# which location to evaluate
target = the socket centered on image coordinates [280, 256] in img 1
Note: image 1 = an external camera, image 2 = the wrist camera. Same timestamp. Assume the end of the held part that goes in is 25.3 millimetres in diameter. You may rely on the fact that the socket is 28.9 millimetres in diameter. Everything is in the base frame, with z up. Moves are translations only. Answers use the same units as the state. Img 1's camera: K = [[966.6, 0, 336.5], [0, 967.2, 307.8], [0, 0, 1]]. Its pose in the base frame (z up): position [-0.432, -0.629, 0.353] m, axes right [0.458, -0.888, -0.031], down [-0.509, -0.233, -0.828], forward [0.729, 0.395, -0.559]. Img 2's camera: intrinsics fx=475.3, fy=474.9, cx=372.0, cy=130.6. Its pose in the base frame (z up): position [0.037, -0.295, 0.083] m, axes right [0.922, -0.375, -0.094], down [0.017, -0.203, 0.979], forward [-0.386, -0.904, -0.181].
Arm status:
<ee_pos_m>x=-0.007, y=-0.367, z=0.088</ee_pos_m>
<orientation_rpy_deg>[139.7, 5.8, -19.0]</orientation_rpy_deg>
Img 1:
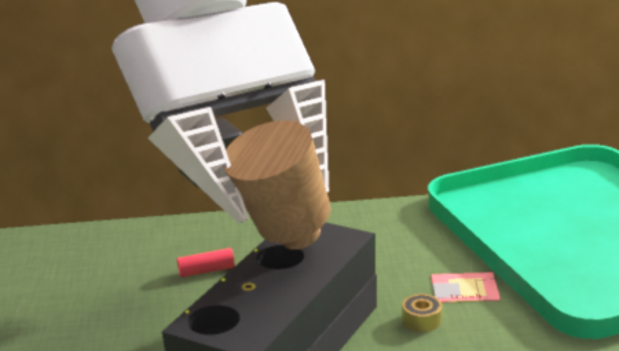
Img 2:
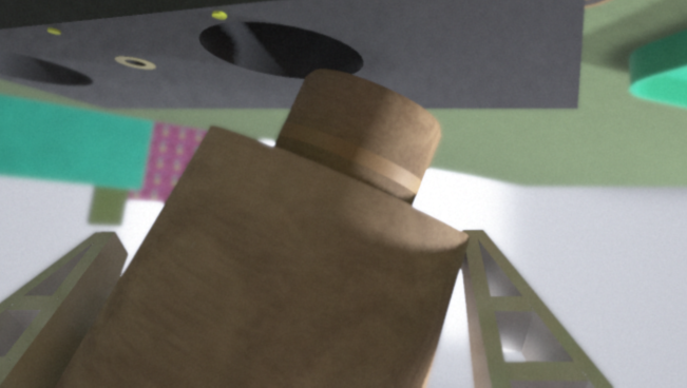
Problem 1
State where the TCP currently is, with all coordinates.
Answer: x=-0.007, y=-0.367, z=0.088

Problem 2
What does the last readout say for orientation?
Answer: [139.7, 5.8, -19.0]

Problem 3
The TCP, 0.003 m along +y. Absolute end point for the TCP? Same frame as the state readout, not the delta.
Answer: x=-0.007, y=-0.364, z=0.088
